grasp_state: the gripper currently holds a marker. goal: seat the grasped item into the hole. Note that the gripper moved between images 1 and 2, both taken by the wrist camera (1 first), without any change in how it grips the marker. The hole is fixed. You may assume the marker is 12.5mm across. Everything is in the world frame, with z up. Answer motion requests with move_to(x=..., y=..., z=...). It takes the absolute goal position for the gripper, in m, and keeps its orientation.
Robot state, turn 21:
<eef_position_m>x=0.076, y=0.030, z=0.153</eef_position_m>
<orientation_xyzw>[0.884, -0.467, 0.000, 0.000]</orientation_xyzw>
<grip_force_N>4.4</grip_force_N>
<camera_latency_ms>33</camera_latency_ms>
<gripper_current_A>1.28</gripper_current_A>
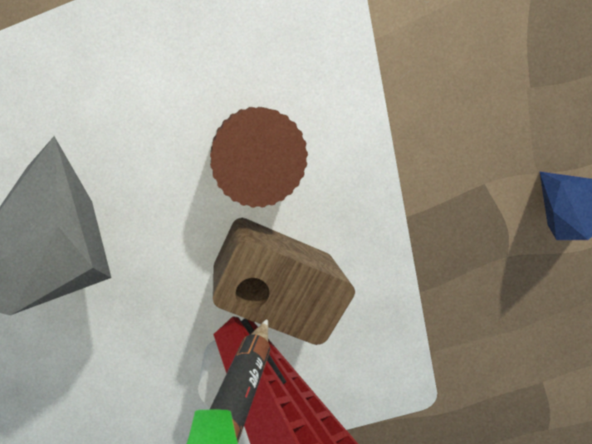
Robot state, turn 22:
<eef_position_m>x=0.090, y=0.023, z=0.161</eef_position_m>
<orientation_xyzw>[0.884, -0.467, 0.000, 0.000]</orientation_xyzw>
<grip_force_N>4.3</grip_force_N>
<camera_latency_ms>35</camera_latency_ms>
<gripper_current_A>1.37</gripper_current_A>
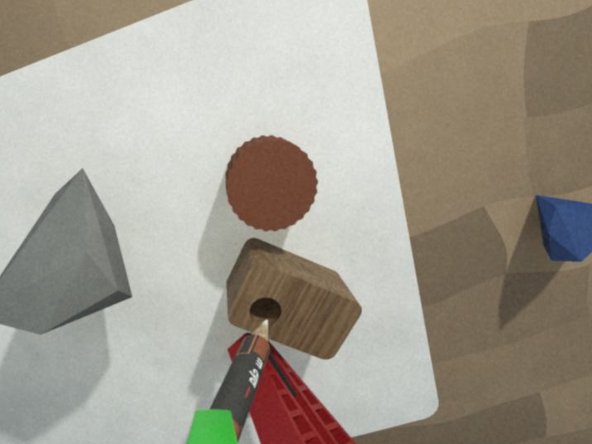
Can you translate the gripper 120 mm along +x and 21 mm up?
move_to(x=0.210, y=0.023, z=0.182)
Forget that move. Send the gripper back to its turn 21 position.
move_to(x=0.076, y=0.030, z=0.153)
